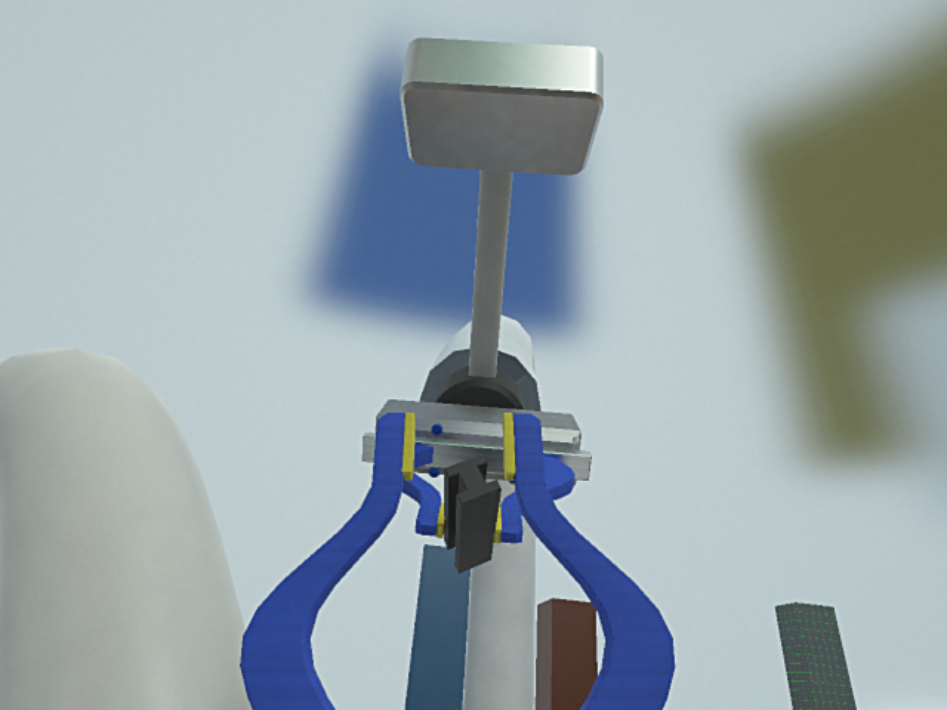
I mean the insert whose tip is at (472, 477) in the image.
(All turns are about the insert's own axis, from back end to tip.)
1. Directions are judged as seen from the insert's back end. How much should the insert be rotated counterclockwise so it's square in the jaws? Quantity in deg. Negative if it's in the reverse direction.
29

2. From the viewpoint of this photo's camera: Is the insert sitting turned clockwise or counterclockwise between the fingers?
counterclockwise

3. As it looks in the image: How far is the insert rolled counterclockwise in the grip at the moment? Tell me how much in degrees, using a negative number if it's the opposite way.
29

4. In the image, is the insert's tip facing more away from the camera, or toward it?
toward
